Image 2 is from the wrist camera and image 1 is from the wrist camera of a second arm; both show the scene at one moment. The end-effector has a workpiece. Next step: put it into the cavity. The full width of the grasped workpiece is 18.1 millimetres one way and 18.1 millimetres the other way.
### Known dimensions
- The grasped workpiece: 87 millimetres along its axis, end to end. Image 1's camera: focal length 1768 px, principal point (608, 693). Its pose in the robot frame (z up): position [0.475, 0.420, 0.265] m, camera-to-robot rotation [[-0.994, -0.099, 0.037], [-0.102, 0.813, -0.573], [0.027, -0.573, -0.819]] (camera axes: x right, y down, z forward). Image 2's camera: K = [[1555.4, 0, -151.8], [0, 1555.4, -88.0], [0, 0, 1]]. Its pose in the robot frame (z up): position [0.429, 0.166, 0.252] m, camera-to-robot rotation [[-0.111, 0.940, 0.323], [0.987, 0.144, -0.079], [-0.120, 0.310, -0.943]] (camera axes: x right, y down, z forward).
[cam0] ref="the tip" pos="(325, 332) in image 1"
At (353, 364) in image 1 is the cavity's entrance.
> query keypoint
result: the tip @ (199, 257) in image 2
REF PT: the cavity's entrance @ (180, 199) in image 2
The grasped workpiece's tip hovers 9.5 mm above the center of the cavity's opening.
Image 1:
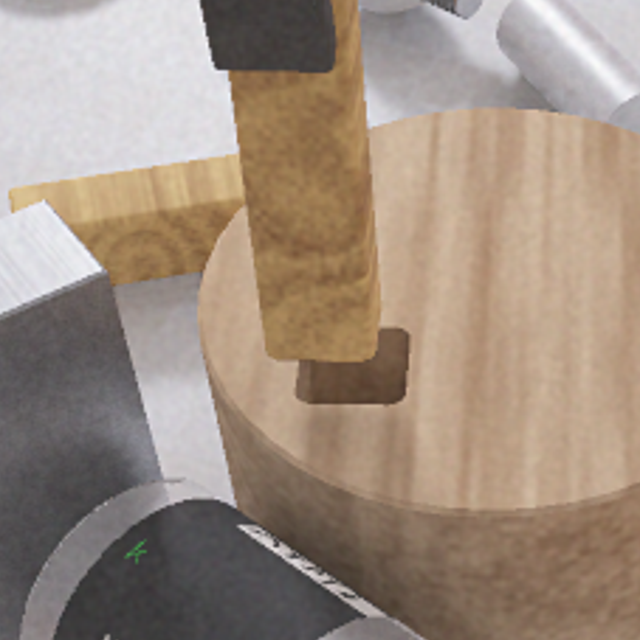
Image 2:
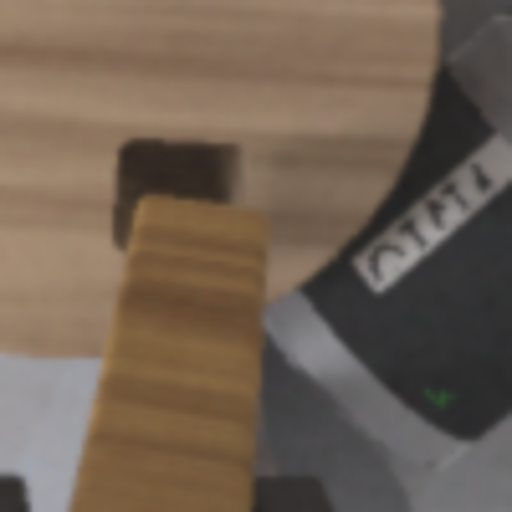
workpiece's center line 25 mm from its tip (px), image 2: (185, 356)

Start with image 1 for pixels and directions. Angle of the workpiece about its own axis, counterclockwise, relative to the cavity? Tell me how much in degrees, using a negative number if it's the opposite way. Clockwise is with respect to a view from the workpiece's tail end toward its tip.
0
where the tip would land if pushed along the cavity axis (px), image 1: (331, 373)

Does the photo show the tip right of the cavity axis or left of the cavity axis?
left

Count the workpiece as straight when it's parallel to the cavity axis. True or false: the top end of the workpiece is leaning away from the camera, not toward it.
True

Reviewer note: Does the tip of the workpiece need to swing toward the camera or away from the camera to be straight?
The tip needs to swing 9° away from the camera.
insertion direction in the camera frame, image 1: [-0.03, 0.57, 0.82]
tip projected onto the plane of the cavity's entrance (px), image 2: (193, 223)
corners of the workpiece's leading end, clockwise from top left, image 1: (281, 304), (378, 306), (370, 362), (269, 360)

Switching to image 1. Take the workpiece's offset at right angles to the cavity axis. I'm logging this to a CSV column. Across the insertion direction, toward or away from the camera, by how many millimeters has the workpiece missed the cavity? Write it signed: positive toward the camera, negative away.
1.5

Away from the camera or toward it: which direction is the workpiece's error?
Toward the camera.
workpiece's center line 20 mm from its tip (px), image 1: (314, 227)
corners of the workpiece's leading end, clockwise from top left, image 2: (144, 196), (265, 213), (255, 317), (136, 299)
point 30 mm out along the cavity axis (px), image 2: (199, 313)
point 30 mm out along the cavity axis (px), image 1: (336, 228)
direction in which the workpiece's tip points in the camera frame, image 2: [0.28, -0.30, 0.91]
